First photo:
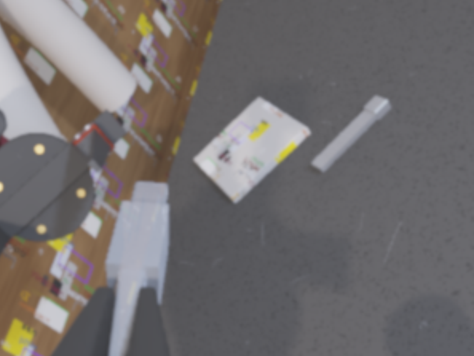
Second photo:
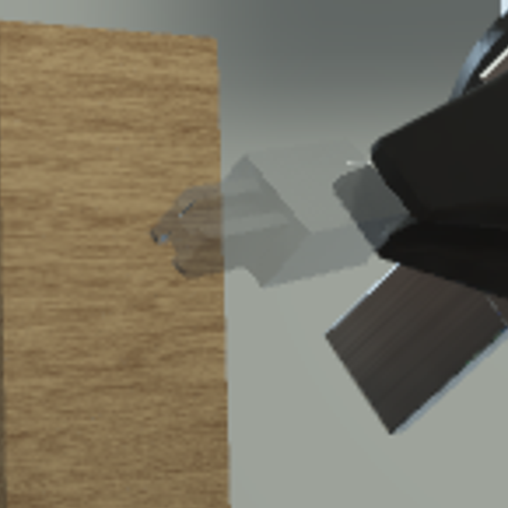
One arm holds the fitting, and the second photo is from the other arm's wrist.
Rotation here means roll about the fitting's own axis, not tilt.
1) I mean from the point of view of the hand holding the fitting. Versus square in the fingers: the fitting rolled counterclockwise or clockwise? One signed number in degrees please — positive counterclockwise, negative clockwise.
-4
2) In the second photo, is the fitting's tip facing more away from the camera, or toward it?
toward
